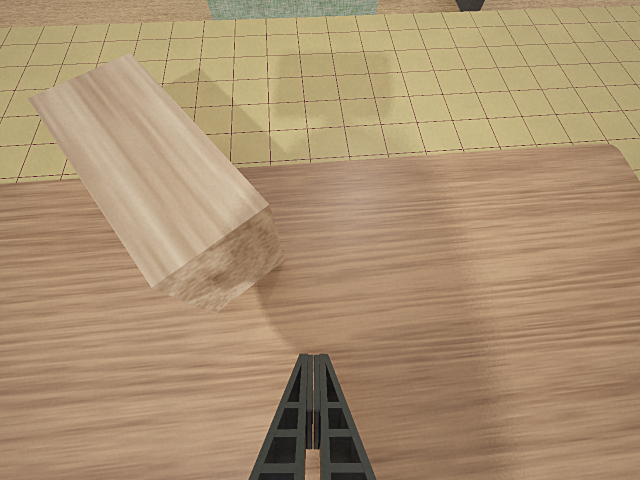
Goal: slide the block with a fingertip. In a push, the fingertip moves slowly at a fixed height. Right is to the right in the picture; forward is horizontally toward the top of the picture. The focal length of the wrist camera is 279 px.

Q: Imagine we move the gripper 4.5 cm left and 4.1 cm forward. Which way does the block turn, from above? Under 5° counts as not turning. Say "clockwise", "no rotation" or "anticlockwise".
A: no rotation

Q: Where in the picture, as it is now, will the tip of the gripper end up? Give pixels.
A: (193, 248)

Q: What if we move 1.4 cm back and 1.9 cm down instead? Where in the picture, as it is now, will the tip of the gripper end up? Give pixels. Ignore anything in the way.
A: (313, 411)

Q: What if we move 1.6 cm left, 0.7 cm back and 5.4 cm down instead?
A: (279, 381)

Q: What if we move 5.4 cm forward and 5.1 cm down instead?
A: (314, 259)
